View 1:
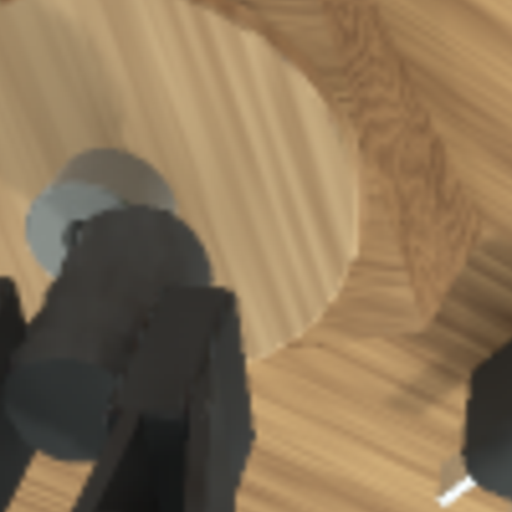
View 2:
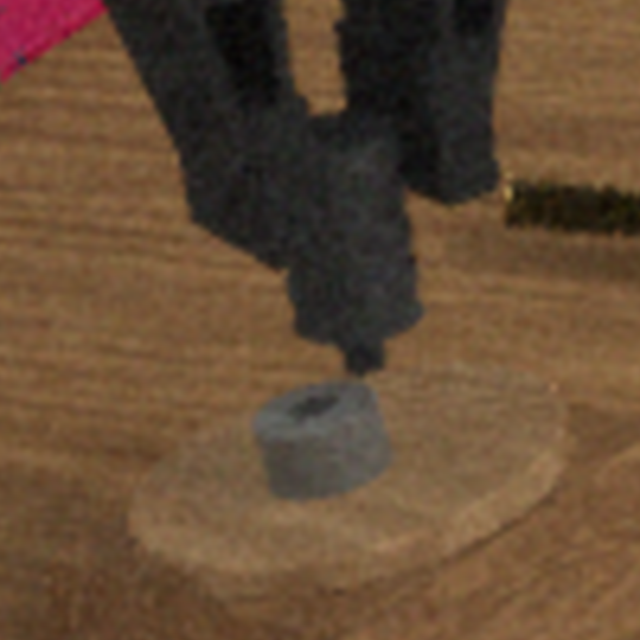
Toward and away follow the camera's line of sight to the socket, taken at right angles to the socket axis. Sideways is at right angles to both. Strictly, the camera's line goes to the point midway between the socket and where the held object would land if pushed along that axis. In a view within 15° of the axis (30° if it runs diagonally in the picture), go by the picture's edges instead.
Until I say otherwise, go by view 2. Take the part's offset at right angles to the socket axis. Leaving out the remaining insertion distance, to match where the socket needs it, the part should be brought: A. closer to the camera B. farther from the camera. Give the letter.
A
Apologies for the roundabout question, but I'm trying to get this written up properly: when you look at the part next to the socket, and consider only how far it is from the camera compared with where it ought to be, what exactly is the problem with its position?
It's too far from the camera
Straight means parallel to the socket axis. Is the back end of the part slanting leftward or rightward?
It slants rightward.
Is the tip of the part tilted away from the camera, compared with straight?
Yes
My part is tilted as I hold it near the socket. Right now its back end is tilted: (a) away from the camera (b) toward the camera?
b
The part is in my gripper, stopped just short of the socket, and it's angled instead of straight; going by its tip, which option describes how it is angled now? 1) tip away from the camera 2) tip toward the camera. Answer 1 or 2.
1
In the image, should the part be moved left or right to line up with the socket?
Left
